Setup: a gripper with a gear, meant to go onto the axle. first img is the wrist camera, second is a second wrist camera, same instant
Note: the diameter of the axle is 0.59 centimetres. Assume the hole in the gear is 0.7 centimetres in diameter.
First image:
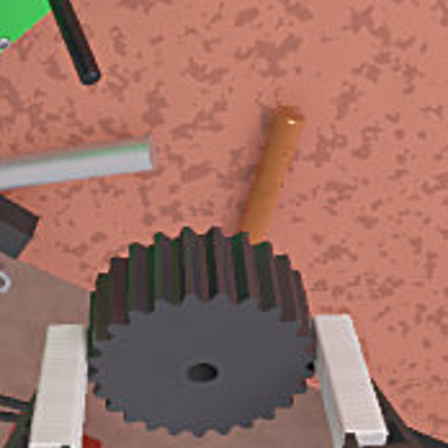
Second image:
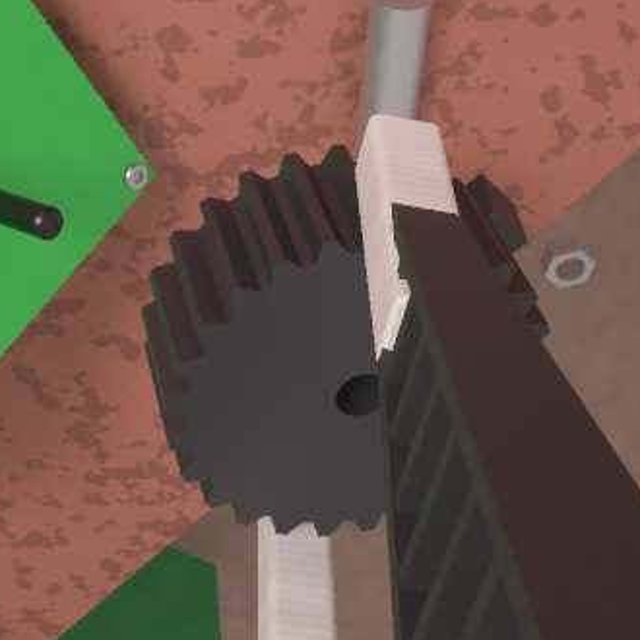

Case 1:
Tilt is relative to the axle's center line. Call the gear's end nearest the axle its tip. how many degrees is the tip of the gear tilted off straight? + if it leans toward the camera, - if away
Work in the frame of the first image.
-31.9°

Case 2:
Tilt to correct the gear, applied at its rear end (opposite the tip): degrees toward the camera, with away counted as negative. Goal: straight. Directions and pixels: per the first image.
-31.9°

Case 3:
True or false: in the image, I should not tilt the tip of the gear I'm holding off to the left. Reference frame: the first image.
False

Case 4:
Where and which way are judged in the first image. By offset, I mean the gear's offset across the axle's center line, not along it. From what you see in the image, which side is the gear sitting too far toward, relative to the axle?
The right
